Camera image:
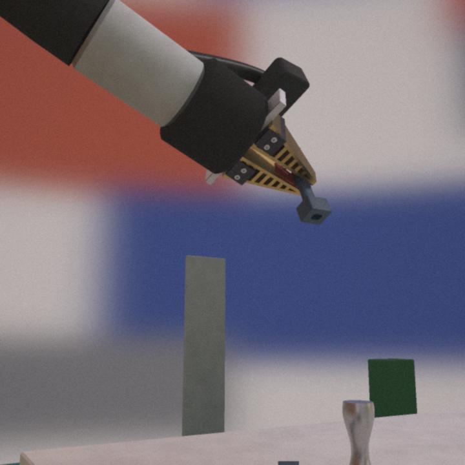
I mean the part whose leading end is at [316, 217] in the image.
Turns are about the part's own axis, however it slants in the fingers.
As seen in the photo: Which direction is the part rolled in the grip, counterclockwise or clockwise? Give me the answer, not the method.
counterclockwise
